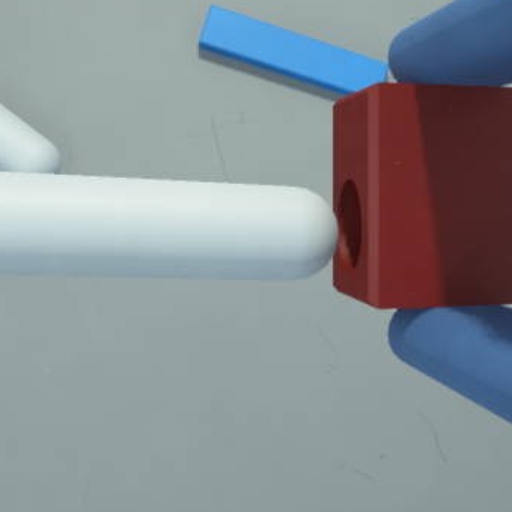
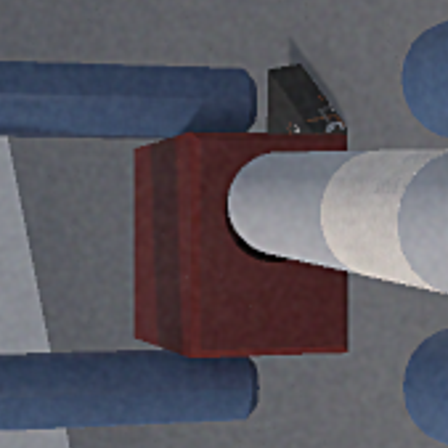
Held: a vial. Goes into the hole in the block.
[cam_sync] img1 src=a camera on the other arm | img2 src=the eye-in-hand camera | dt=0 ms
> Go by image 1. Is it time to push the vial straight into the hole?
No. Tilt the vial's rear end 3° down in the image, pivoting on its tip. Shift the vial 1.8 mm up in the image and 2.2 mm farther from the camera. Then slide it straight in.

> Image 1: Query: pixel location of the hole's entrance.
(349, 225)

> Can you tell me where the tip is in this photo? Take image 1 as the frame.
(336, 235)

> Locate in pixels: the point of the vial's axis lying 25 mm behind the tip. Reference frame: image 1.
(200, 230)

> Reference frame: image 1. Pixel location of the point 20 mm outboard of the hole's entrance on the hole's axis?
(243, 227)

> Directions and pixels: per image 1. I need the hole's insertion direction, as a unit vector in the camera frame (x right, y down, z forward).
[0.96, 0.00, 0.28]

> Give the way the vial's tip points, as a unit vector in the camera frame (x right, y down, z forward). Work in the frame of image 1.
[0.96, 0.05, 0.28]

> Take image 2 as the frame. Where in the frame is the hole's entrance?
(273, 212)

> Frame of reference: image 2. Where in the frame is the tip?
(266, 202)

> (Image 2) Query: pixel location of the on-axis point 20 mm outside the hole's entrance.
(306, 210)

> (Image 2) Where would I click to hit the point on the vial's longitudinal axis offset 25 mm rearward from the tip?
(307, 206)

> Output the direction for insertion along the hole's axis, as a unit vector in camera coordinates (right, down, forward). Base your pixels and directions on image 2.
[-0.33, 0.00, 0.95]

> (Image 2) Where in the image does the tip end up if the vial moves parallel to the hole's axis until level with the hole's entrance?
(261, 202)

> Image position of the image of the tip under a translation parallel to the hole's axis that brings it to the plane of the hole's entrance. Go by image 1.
(352, 235)
